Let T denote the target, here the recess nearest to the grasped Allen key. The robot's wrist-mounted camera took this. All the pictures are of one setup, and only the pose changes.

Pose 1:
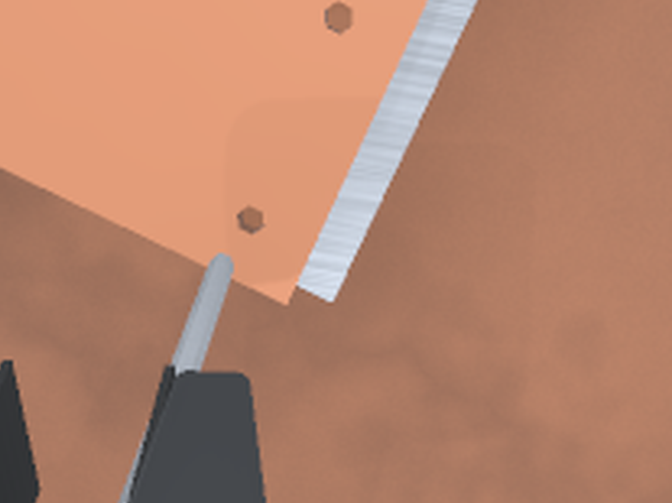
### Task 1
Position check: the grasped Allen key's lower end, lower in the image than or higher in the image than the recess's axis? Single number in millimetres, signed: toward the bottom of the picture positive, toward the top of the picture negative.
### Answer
4

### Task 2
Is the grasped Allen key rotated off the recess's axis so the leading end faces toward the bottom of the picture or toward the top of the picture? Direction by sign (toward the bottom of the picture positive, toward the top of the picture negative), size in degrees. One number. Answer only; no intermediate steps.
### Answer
-9

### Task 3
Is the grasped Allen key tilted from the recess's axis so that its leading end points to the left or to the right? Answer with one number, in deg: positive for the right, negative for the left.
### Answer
-1

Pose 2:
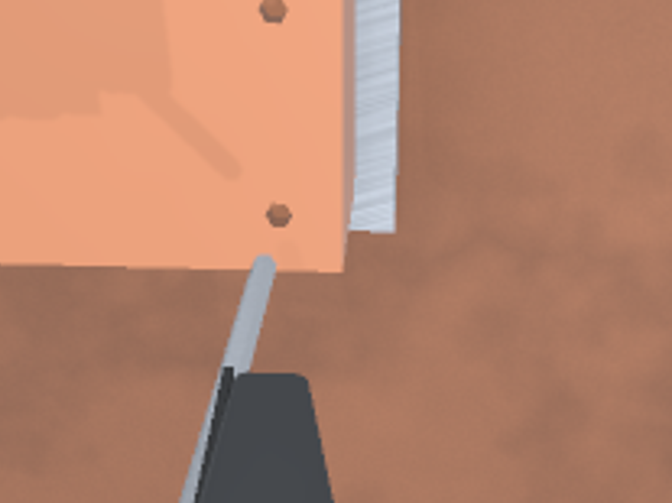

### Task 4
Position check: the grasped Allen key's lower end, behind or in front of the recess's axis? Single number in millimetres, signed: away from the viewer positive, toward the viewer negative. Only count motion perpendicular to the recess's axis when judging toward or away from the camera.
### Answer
0

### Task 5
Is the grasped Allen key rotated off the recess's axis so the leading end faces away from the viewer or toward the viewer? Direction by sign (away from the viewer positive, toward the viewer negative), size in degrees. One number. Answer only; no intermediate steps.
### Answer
0

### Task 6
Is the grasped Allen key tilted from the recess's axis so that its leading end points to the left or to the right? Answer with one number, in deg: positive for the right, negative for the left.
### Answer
0

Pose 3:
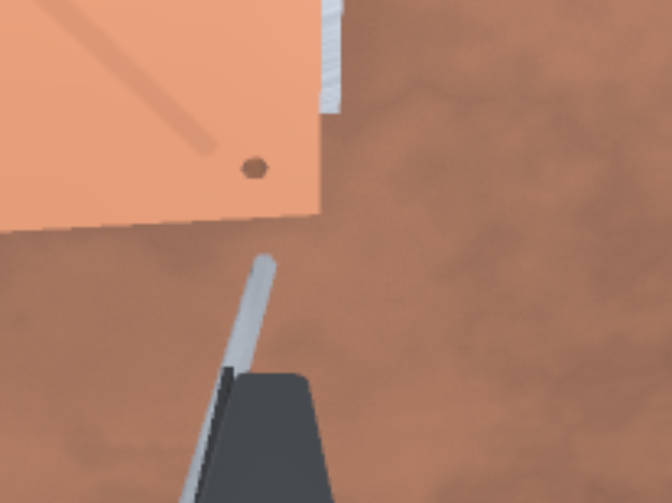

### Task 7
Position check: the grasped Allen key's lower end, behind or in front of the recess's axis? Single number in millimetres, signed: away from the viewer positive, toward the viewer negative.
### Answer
2

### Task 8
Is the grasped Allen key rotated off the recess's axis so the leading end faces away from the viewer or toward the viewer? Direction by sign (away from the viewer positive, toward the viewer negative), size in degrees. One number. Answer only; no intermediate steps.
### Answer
19

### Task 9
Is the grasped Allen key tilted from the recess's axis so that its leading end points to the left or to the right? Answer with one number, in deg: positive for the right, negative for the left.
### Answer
9

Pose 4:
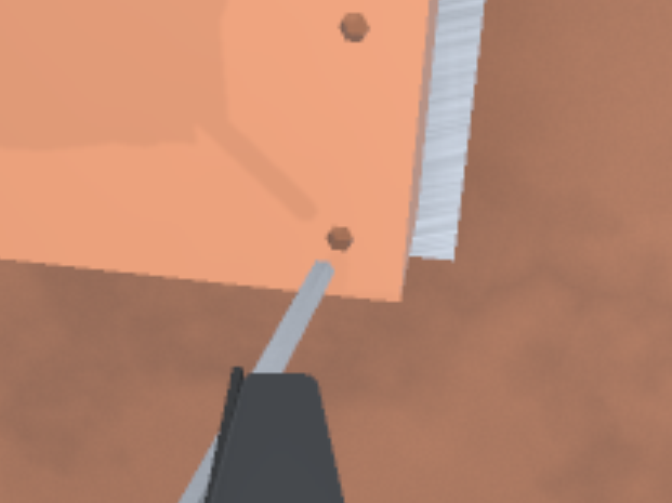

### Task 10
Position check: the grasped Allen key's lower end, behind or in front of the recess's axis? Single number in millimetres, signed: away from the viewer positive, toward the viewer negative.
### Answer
1

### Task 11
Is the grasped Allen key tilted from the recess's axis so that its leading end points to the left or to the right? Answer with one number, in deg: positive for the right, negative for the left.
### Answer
4
